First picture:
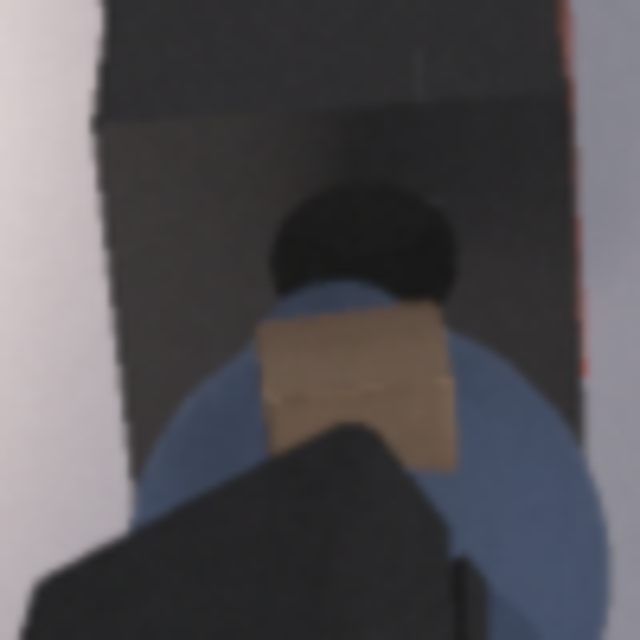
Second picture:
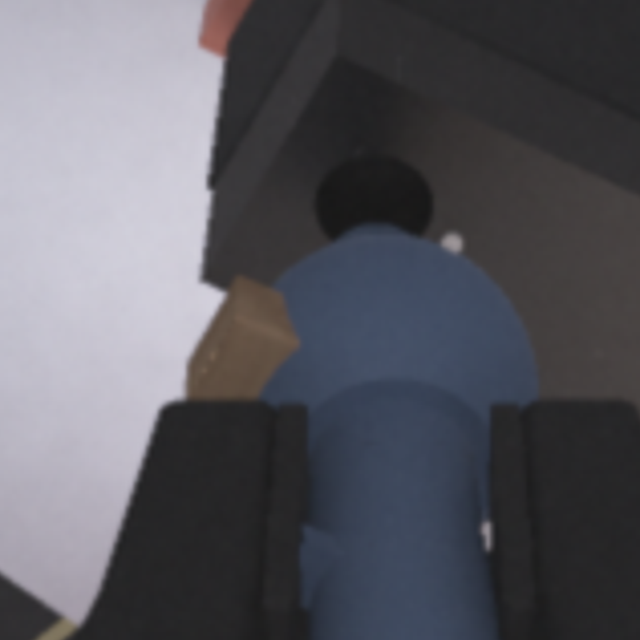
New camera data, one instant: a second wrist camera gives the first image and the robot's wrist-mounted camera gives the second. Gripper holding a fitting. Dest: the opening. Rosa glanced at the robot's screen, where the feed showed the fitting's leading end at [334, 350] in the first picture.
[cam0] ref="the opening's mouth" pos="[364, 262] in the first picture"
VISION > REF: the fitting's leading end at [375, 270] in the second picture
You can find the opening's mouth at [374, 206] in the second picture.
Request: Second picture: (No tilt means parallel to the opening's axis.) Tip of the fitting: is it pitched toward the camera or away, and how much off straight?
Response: Away, 4°
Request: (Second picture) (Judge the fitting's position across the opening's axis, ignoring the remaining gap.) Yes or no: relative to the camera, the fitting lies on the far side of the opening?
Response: Yes
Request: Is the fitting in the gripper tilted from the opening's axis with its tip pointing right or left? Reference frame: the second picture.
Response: left
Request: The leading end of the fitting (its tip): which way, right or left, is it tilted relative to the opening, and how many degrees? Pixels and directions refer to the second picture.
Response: Left, 2°
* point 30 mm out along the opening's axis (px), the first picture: [376, 629]
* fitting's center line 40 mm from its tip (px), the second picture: [400, 593]
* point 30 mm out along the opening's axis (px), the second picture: [375, 433]
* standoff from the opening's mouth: 7 mm
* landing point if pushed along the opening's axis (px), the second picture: [375, 225]
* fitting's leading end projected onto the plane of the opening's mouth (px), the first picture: [333, 279]
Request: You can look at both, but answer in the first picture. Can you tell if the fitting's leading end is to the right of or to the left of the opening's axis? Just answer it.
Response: left
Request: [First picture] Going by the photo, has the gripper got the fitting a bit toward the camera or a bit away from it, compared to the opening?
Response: A bit away from the camera, 1 mm.
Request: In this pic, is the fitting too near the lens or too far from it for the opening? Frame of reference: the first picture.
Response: Too far
